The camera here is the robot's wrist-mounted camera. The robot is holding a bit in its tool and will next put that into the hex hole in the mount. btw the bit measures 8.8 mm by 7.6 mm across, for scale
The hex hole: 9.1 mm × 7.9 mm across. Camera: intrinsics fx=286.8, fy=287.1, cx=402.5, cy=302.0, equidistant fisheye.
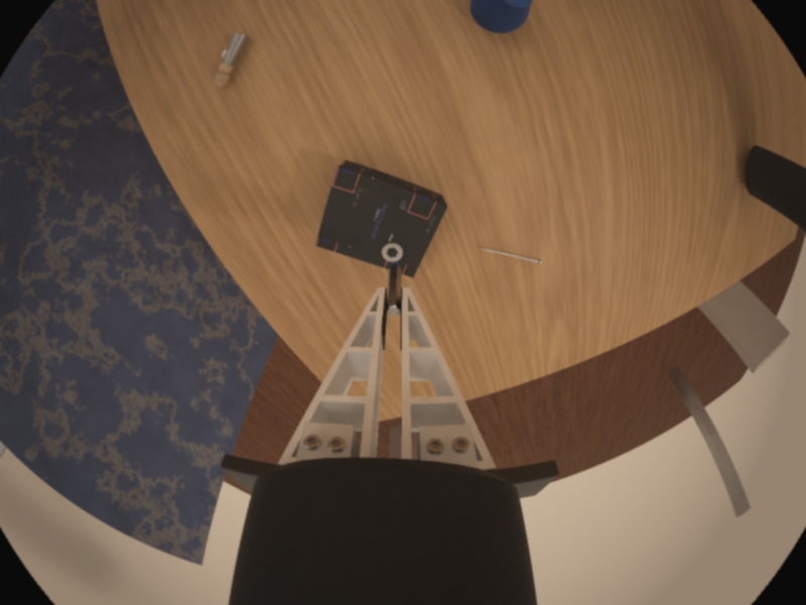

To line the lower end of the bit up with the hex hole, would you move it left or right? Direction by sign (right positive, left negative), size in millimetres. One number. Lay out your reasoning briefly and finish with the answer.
Tip at (395, 268), hex hole at (392, 252)
Gap along the axis ≈ 23.3 mm
Pushed straight in, it lands at (395, 253)
Its miss has a component of 3.5 px right
Scale that way ≈ 1.35 px/mm
Offset = 3.5 / 1.35 = 2.6 mm
Final answer: -2.6

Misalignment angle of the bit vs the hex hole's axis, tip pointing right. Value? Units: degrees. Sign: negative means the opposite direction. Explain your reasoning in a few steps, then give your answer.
Tip at (395, 268)
30 mm back along its center line: (394, 297)
If it were straight, that would be at (393, 294)
The difference has a component of 0.4 px right
At about 1.7 px/mm, that's 0.4 / 1.7 = 0.2 mm
Its rear end leans asin(0.2 / 30) = 0° that way
Final answer: 0

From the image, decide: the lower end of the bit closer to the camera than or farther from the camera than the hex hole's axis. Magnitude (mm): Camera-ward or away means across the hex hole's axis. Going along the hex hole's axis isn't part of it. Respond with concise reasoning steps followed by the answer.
Tip at (395, 268), hex hole at (392, 252)
Gap along the axis ≈ 23.3 mm
Pushed straight in, it lands at (395, 253)
Its miss has a component of 0.6 px farther from the camera
Scale that way ≈ 1.2 px/mm
Offset = 0.6 / 1.2 = 0.5 mm
Final answer: farther, 0.5 mm

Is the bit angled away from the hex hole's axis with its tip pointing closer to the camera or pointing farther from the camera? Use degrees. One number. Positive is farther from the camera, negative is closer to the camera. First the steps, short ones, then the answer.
If it were straight, the bit would be seen about 30° from end-on
It's seen about 35° from end-on
Its rear end leans 35 - 30 = 5° farther from the camera, so its tip points closer to the camera
Final answer: -5

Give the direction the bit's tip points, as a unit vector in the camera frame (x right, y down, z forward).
[0.00, -0.66, 0.75]

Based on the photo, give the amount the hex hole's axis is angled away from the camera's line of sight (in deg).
26°
